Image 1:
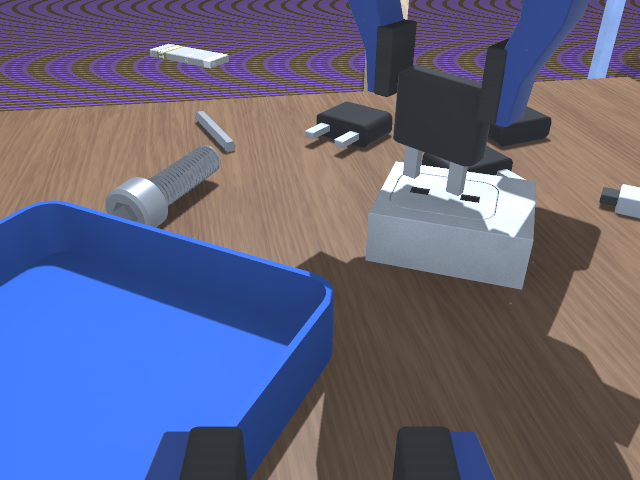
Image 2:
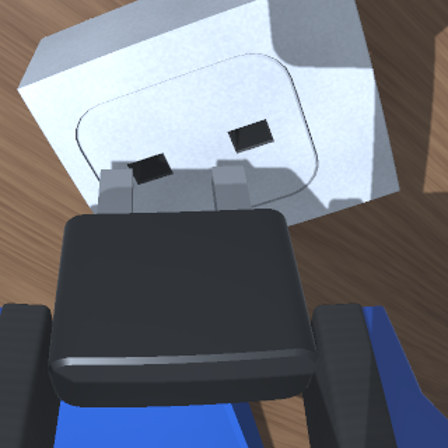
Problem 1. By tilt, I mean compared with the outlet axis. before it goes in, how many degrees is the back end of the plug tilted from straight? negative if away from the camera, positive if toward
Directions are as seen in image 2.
-4°
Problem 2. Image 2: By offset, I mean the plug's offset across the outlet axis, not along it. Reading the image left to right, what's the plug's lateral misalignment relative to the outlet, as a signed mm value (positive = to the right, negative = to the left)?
-5.6 mm
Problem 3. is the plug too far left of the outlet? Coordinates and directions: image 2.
yes
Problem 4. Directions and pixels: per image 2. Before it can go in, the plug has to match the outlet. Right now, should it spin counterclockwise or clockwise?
counterclockwise
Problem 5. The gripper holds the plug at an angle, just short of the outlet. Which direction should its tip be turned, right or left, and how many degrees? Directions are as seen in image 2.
Right, 3 degrees
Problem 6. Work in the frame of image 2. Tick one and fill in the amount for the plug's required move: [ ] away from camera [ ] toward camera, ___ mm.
Toward camera, 2.0 mm
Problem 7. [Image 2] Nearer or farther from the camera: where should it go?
nearer
